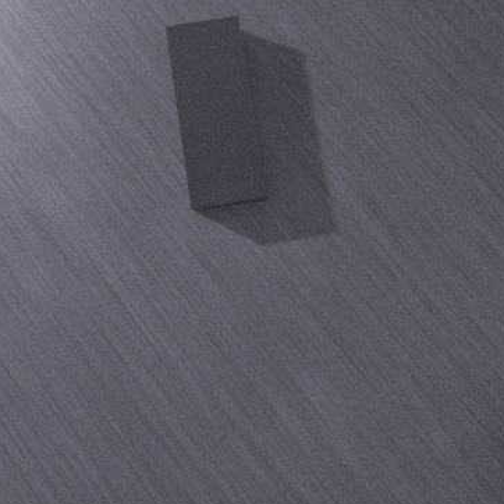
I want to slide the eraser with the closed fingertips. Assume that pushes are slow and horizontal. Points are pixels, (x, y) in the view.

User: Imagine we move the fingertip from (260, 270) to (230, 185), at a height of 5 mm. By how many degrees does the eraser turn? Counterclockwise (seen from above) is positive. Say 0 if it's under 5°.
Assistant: 0
